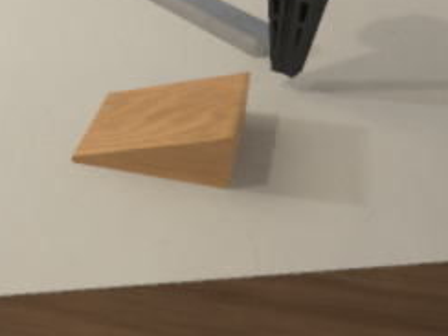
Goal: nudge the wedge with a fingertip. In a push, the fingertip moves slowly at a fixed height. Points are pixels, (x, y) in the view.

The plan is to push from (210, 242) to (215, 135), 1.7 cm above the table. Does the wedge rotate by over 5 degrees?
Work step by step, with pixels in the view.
In the view, it goes mostly up.
The center of mass is at (182, 126). Projected to the push's height, it's at (183, 111).
The push's line passes right of the center of mass.
Pushing up, right of the center of mass, turns it counterclockwise.
Answer: Yes.
